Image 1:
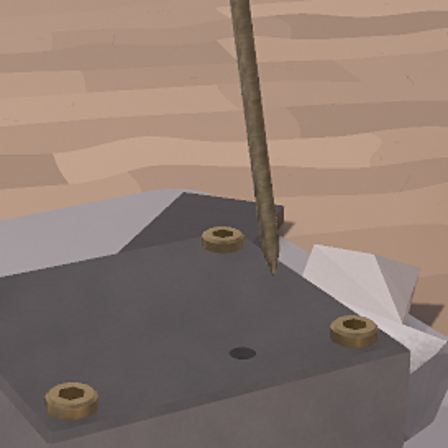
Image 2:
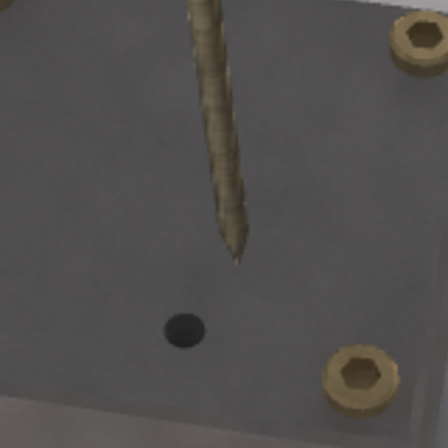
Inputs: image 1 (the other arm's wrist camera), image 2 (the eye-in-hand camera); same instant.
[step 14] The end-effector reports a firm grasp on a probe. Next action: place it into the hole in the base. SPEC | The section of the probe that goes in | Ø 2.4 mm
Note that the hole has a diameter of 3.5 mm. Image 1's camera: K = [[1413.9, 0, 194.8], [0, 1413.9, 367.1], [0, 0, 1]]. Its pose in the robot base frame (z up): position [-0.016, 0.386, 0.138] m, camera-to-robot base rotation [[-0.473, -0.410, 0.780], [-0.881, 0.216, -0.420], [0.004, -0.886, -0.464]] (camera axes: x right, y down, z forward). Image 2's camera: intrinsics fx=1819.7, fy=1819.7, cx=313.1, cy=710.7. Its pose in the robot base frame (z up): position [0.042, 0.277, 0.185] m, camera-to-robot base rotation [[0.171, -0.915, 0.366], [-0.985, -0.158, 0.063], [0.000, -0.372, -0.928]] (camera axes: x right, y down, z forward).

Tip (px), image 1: [274, 275]
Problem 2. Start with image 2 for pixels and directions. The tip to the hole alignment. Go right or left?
Left
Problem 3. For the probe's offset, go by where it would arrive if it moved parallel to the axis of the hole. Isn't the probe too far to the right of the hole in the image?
Yes
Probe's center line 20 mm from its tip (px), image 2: [210, 57]
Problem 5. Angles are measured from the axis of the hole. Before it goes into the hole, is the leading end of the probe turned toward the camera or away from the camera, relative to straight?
toward
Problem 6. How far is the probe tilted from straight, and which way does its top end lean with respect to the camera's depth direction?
9 degrees, top end away from the camera
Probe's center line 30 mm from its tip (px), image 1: [244, 43]
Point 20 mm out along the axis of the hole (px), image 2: [167, 178]
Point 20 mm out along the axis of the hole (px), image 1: [245, 209]
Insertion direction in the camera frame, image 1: [0.00, 0.89, 0.46]
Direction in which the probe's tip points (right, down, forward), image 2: [0.06, 0.51, 0.86]
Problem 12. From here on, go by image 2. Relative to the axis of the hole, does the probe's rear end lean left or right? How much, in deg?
Left, 3 degrees
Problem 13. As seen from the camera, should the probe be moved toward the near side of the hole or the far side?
far
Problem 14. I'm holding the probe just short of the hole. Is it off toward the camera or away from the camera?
It's off toward the camera.
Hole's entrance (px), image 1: [242, 353]
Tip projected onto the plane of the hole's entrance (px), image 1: [271, 343]
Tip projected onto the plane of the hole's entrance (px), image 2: [242, 332]
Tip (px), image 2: [238, 262]
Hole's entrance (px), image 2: [184, 330]
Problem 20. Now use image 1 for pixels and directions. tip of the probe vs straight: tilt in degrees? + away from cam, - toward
-4°
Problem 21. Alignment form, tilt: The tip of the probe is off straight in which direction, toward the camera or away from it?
The tip is off straight by 4° toward the camera.
